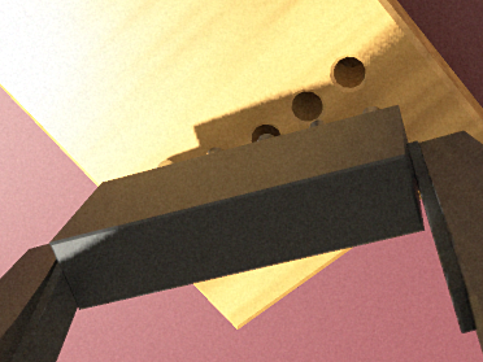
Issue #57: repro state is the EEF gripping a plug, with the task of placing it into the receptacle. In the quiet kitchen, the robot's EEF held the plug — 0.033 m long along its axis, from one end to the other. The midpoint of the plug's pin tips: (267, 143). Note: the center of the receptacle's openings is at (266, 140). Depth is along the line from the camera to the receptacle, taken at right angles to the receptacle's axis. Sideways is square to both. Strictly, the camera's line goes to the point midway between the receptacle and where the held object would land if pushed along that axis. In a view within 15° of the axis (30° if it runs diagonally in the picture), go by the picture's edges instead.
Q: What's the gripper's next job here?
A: Turn the plug 24° counterclockwise, as seen from its tail end. Then push it straight in.
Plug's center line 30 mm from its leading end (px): (236, 226)
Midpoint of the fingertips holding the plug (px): (244, 205)
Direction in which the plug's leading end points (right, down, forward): [0.09, -0.37, 0.92]
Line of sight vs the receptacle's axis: 20°
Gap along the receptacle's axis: 1.2 mm
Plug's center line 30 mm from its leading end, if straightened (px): (235, 228)
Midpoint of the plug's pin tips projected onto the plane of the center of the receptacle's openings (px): (268, 141)
